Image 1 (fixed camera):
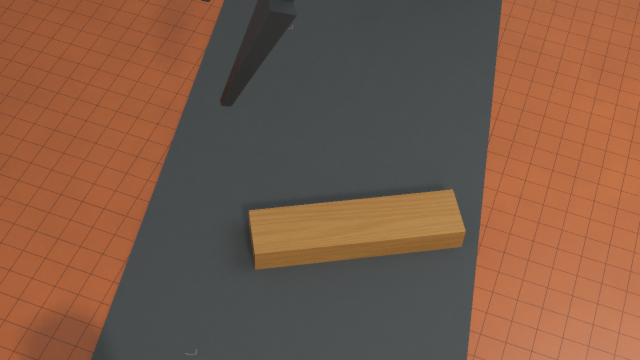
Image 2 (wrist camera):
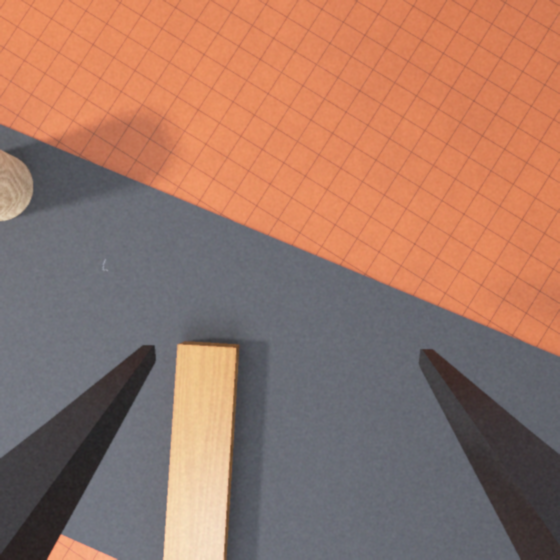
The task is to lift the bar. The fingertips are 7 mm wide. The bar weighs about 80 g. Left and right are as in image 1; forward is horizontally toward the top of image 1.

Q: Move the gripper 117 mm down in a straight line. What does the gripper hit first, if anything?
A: Nothing
